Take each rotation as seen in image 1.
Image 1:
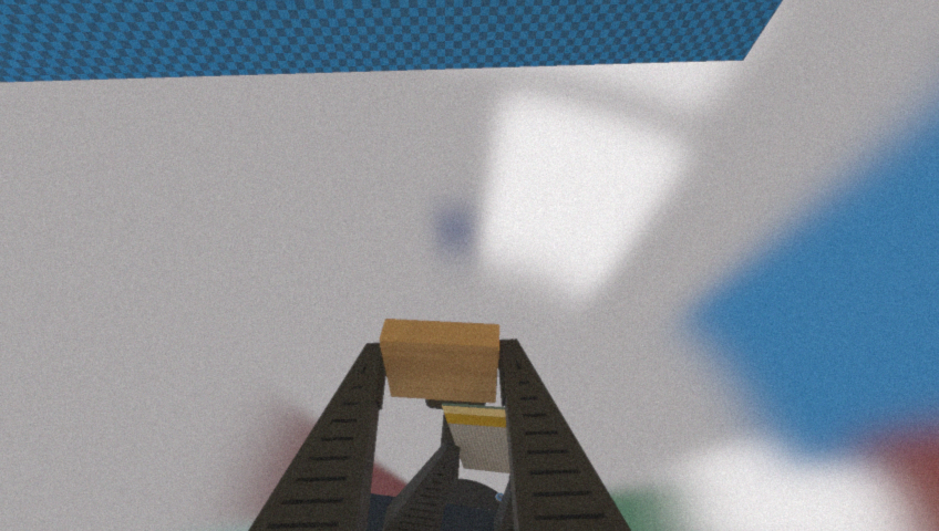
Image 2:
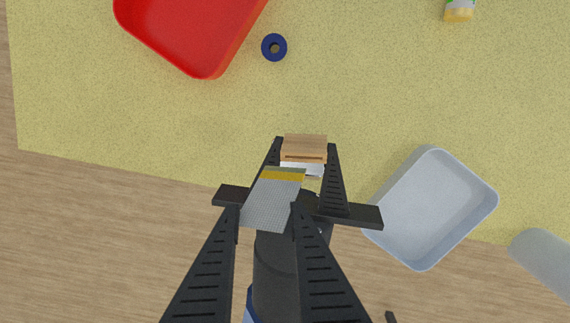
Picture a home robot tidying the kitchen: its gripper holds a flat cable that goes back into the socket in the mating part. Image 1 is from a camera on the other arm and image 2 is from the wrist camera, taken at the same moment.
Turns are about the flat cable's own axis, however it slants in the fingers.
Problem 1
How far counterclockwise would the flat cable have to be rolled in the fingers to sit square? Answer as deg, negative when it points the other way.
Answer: 10
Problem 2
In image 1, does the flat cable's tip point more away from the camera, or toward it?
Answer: toward
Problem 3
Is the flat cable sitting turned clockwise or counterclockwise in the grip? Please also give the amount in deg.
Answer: 10 degrees clockwise
